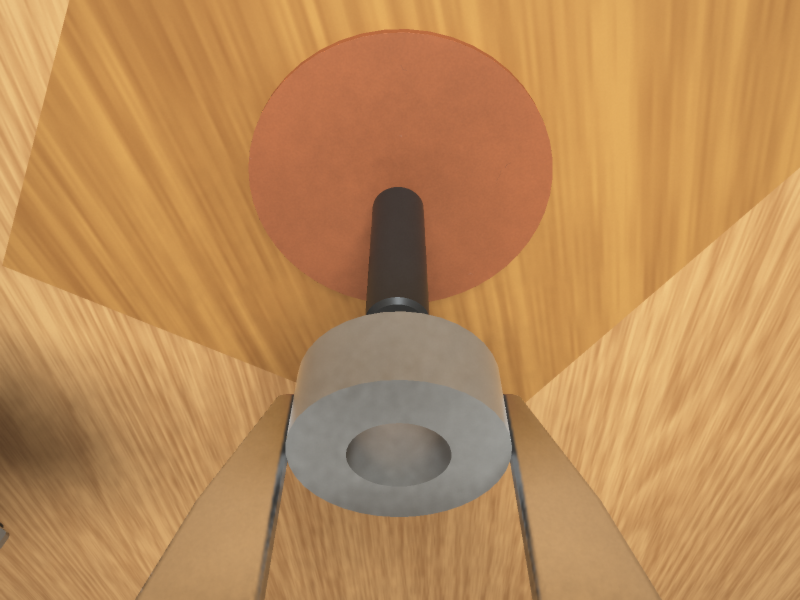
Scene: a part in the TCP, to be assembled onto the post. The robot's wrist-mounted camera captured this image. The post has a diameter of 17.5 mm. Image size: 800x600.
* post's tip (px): [397, 325]
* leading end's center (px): [398, 386]
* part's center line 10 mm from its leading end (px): [398, 422]
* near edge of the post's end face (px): [397, 304]
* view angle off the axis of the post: 43°
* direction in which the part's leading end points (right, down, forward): [0.00, -0.64, 0.77]
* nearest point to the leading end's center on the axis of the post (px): [396, 406]
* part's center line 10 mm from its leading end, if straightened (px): [398, 422]
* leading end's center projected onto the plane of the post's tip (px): [399, 305]
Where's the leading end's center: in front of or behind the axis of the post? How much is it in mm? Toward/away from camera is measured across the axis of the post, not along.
7 mm in front
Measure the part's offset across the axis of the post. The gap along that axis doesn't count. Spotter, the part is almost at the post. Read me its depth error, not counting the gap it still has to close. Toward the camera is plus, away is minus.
+7 mm
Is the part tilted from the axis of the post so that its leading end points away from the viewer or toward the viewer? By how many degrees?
0°
